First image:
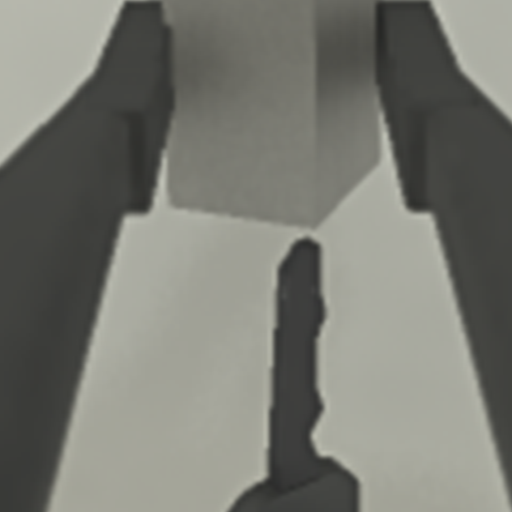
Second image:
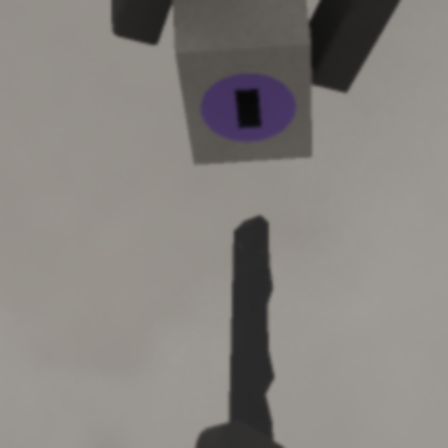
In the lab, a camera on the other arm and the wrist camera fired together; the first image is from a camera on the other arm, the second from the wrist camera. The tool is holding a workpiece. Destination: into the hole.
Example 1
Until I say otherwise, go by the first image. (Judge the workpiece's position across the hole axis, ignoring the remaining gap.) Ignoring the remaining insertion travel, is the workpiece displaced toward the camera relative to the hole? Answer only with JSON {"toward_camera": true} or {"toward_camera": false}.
{"toward_camera": false}

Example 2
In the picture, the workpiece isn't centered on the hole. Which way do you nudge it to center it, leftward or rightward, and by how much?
Leftward, 3 mm

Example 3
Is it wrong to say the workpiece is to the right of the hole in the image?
No

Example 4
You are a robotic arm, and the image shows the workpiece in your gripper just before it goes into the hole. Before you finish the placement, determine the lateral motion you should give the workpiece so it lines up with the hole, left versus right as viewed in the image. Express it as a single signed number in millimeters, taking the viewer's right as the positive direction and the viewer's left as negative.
-3 mm

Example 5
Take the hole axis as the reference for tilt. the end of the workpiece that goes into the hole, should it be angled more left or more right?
left

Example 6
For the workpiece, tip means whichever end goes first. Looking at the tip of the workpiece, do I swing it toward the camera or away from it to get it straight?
Away

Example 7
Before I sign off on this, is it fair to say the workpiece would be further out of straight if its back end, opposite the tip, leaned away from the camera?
Yes
